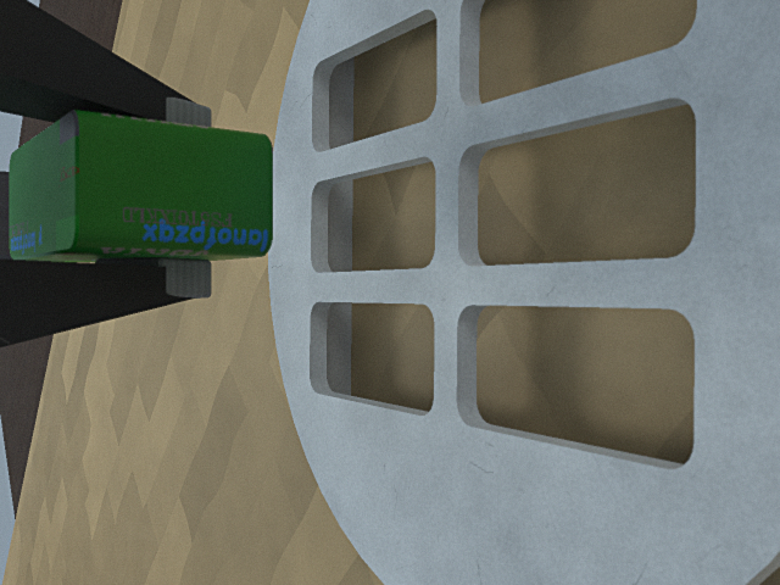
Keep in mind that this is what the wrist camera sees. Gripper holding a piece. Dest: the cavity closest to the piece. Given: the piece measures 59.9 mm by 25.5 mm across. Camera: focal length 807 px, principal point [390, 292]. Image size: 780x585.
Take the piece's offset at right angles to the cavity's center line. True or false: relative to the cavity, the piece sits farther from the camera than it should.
False
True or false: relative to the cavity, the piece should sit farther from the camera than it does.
True
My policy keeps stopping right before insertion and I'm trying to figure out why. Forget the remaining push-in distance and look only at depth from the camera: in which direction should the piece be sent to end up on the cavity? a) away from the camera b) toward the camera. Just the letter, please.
a
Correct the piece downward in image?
Yes
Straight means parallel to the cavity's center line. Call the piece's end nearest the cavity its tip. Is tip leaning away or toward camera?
away
